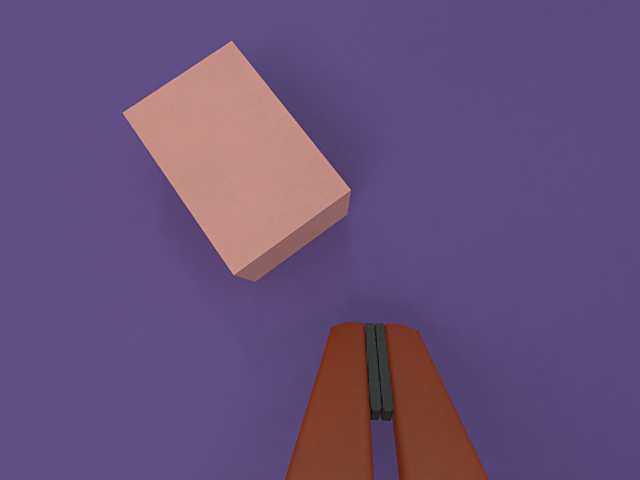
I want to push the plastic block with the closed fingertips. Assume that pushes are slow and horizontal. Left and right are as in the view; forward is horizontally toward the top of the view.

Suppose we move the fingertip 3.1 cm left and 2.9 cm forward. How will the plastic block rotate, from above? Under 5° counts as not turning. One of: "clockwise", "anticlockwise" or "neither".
clockwise
